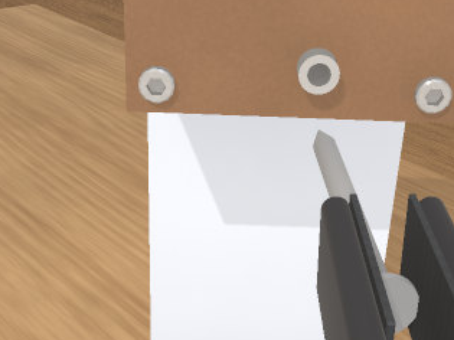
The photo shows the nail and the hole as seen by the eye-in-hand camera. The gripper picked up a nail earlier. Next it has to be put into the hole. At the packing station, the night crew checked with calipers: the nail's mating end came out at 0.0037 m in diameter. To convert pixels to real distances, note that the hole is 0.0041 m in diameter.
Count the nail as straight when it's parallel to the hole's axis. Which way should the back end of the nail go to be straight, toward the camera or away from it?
Toward the camera, by 3°.

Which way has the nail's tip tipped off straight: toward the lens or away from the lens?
Toward the lens, by 3°.

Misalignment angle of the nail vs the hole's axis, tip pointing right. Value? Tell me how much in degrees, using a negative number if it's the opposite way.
-3

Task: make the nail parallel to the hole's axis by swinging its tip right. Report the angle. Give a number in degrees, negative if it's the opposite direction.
3

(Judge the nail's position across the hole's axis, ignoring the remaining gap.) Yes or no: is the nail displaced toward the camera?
No

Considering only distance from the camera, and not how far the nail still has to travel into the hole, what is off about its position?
It is too far from the camera

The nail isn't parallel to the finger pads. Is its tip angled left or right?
left

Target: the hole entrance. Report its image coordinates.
(319, 74)

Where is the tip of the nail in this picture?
(319, 131)

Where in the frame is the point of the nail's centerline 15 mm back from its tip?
(334, 172)

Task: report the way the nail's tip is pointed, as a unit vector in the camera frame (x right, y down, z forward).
[-0.06, -0.49, 0.87]

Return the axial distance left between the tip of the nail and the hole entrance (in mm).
7.7

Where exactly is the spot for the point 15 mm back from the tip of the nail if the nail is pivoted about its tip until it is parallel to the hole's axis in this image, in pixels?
(328, 169)

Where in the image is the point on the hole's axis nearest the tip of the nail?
(323, 89)

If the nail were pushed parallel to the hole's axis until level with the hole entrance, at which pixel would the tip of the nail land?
(315, 114)
